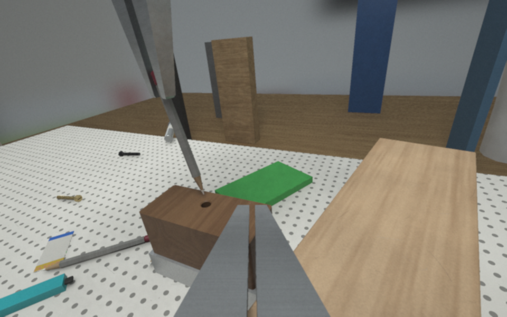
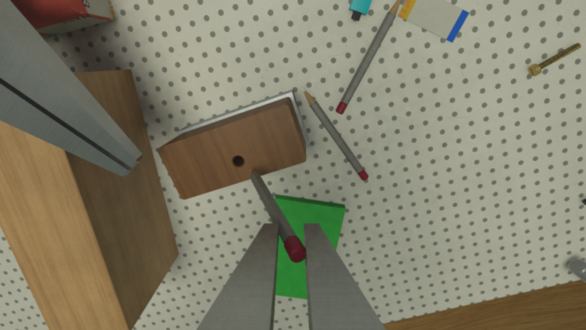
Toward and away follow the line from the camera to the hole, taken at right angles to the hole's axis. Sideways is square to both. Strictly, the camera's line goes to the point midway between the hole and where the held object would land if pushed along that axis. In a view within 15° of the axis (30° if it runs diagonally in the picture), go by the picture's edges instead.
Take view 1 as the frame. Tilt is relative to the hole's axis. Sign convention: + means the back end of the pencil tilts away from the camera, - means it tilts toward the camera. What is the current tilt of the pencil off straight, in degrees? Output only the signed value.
+18

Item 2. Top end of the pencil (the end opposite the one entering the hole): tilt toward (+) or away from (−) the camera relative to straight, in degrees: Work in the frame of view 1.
-18°

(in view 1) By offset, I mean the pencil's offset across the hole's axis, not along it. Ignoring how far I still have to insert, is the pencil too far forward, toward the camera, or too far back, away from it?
It's too far back.

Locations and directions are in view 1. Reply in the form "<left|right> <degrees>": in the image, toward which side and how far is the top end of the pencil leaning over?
left 9
